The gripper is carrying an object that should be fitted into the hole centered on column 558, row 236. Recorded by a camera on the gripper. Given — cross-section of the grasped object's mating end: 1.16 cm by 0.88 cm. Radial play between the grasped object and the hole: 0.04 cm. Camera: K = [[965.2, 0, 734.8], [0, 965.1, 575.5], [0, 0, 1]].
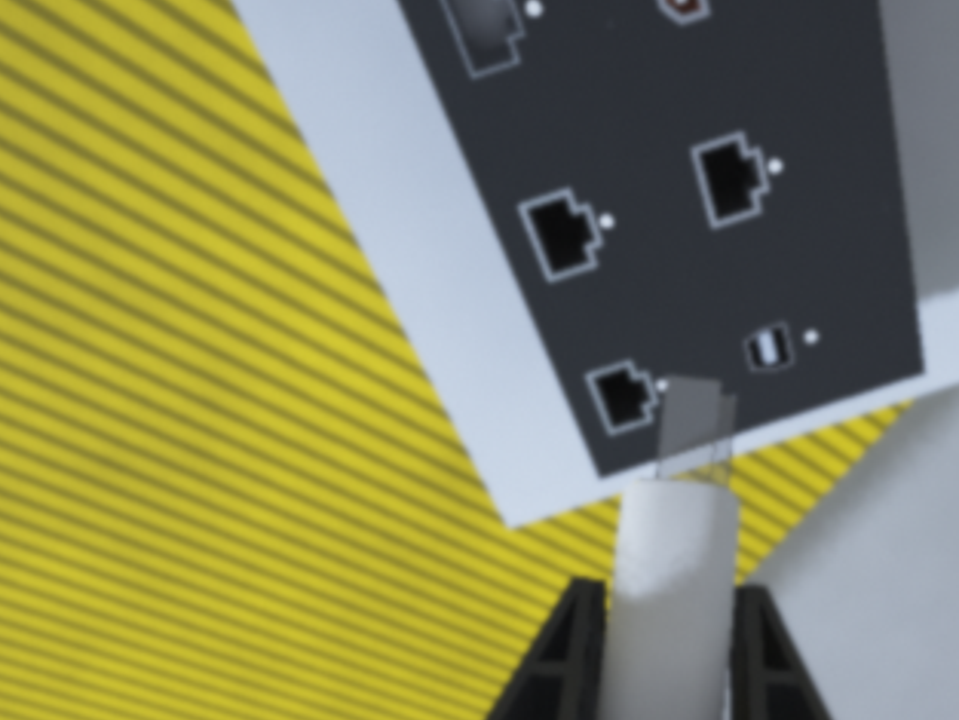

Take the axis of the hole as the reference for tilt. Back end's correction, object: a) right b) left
a
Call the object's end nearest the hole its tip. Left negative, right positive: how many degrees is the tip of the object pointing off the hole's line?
18.0°
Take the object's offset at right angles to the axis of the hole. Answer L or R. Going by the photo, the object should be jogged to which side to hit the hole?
L
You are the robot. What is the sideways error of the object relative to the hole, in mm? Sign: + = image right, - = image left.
+13.1 mm
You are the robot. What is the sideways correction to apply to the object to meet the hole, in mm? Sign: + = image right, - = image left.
-13.1 mm
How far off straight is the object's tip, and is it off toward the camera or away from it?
28.8°, toward the camera
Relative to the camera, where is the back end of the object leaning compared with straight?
Away from the camera
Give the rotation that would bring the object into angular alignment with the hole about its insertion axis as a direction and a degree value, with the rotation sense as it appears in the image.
anticlockwise 17.6 deg
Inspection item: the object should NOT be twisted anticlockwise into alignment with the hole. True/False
False
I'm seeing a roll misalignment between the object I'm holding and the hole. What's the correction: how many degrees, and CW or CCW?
17.6° CCW
